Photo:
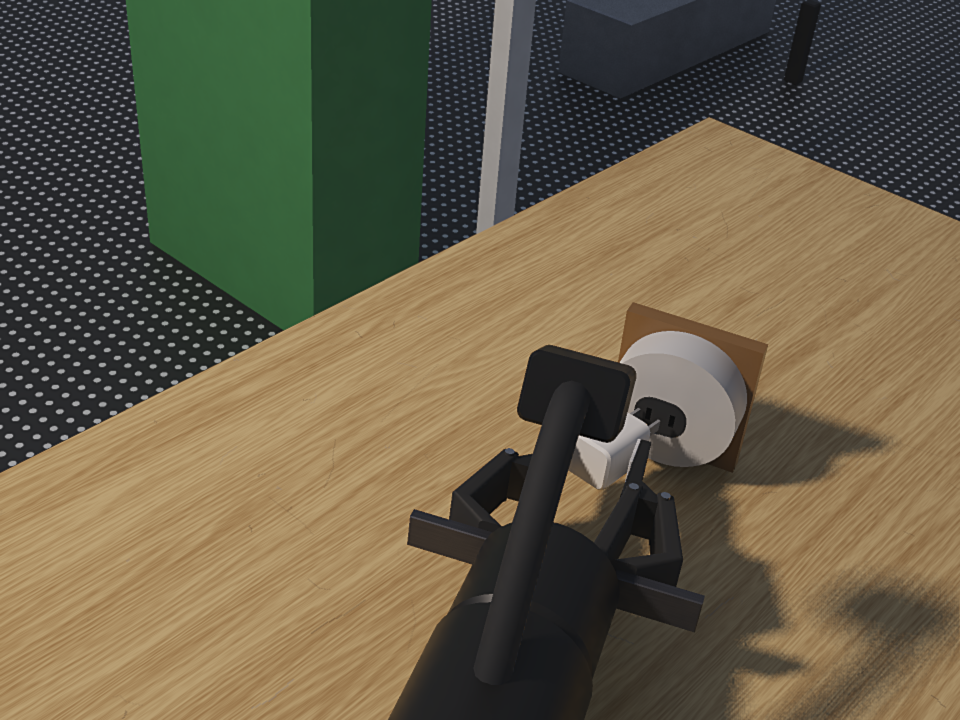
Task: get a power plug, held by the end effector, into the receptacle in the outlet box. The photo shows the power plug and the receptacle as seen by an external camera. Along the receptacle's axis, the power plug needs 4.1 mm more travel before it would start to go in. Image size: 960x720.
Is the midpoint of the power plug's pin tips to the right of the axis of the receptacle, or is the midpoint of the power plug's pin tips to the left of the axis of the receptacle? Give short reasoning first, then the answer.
Tip at (648, 418), receptacle at (659, 417)
Gap along the axis ≈ 4.1 mm
Pushed straight in, it lands at (651, 414)
Its miss has a component of 9.1 px to the left
Scale that way ≈ 1.95 px/mm
Offset = 9.1 / 1.95 = 4.7 mm
Answer: Left
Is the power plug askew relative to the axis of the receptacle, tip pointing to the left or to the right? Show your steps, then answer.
Tip at (648, 418)
50 mm back along its center line: (588, 459)
If it were straight, that would be at (615, 475)
The difference has a component of 30.9 px to the left
At about 2.06 px/mm, that's 30.9 / 2.06 = 15.0 mm
Its tail end leans asin(15.0 / 50) = 17° that way, so its tip points to the right
Answer: Right
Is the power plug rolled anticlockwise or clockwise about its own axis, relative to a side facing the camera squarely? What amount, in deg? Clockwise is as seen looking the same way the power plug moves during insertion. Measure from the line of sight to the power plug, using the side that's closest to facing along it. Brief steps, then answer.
Across its tip, its midline runs from (637, 412) to (659, 425)
Square to the camera, that would run from (640, 407) to (656, 430)
So it's rolled about 33° anticlockwise
Answer: 33° anticlockwise
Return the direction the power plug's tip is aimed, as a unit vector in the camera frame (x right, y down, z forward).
[0.67, -0.37, 0.64]
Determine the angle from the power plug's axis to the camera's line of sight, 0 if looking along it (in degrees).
45
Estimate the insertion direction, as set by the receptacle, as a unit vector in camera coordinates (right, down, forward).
[0.43, -0.52, 0.74]
